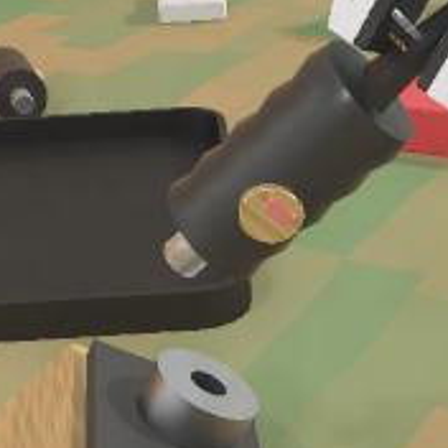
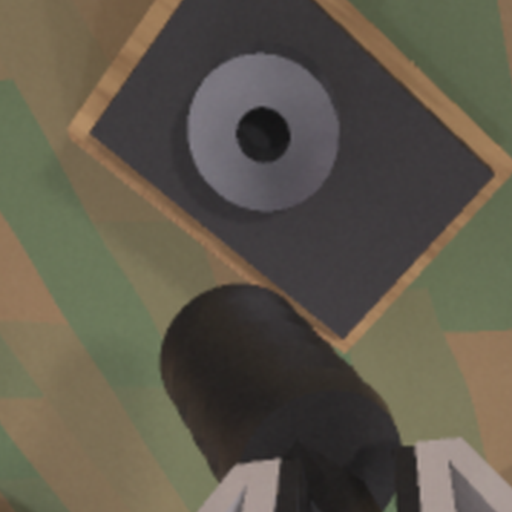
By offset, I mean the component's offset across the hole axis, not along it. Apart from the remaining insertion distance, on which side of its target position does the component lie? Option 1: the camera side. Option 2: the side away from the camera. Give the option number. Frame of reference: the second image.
2

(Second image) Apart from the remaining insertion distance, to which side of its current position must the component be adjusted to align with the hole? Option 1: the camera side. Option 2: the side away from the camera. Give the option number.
1

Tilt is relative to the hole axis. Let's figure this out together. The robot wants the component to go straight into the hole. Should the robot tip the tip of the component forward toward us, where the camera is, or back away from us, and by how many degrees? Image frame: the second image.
Forward toward us, 9 degrees.

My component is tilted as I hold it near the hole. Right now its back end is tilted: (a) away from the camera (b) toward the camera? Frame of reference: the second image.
b

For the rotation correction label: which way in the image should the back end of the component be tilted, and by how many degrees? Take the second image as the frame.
Left, 19°

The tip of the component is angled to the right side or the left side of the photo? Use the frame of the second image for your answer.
It is angled to the left side.
